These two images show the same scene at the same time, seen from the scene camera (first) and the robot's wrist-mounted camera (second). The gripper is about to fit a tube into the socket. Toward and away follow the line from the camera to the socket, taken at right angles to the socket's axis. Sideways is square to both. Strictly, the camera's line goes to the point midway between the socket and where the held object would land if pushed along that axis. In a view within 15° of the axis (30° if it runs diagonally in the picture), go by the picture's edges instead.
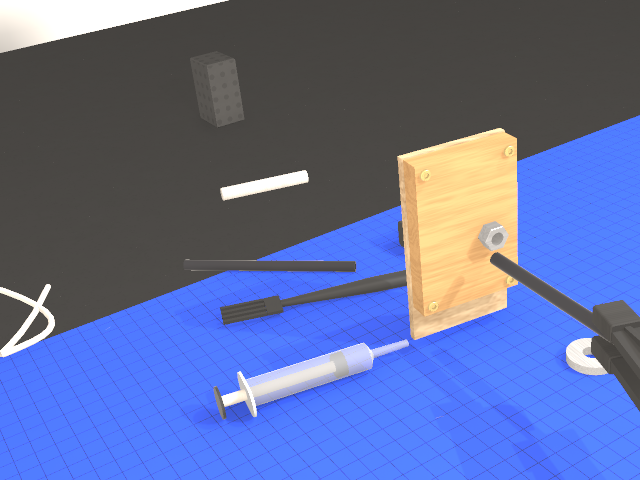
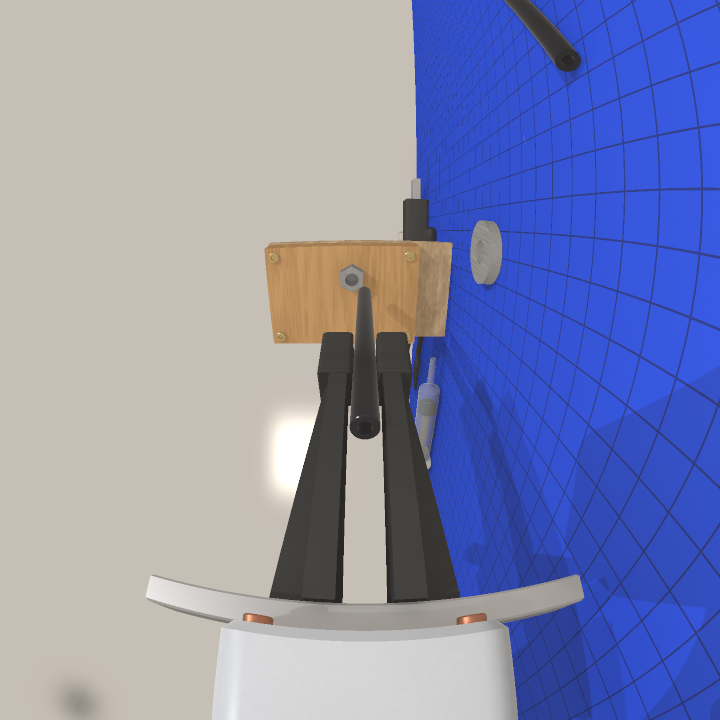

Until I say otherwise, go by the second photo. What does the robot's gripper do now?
Swing the tube's rear end 2.7° further from the camera, pivoting on its tip. Move the tube 7.6 mm to the left and 5.3 mm nearer to the camera. Then slide it straight in.
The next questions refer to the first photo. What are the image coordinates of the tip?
(495,258)
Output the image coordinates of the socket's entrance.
(497,239)
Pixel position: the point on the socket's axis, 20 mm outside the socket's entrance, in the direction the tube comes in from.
(519,253)
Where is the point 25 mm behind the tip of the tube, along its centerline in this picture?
(524,277)
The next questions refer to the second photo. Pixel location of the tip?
(364,293)
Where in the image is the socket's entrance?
(351,279)
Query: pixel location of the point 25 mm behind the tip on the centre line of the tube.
(364,306)
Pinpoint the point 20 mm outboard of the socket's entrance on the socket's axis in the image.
(350,290)
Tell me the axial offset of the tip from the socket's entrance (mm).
6.7
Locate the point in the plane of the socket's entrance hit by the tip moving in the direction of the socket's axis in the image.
(364,289)
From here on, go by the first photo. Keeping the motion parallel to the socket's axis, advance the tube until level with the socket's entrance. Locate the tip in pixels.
(488,253)
